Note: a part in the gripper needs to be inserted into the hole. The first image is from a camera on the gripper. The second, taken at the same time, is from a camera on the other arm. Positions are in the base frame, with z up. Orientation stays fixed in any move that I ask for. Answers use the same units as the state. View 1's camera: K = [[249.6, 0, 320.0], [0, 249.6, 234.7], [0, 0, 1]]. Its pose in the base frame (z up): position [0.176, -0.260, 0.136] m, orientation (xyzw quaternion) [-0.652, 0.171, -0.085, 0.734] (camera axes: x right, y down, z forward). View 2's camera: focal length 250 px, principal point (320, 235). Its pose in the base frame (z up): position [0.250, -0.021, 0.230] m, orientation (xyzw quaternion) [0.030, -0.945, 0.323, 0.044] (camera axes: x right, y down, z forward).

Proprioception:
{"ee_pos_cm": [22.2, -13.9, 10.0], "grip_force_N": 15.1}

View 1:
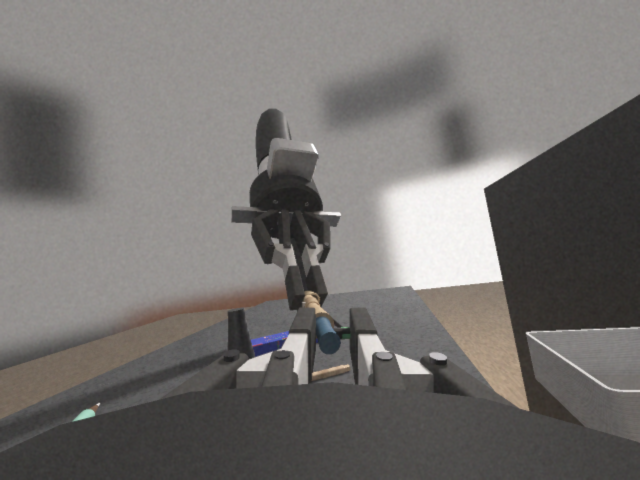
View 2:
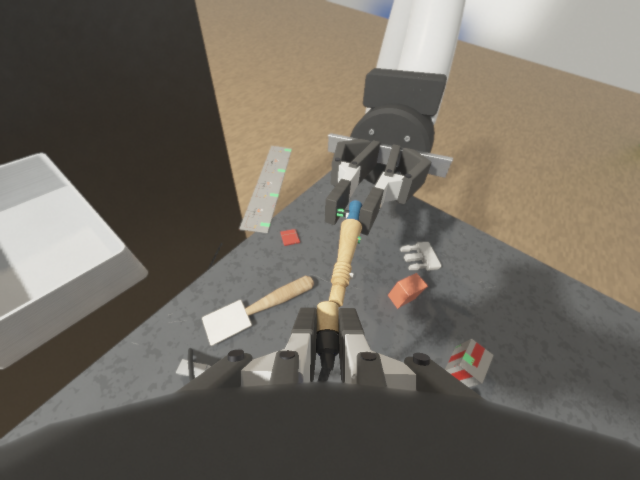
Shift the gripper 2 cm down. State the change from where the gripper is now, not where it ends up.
[0.0, 0.0, -2.0]
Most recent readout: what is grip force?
15.1 N
